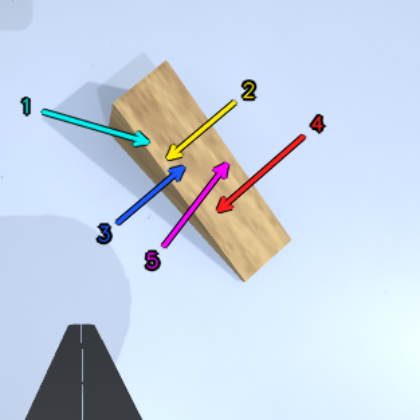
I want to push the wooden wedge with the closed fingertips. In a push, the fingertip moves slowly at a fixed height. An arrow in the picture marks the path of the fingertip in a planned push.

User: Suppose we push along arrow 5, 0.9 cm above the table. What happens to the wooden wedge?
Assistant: It slides, and turns counterclockwise by about 40° (seen from above).
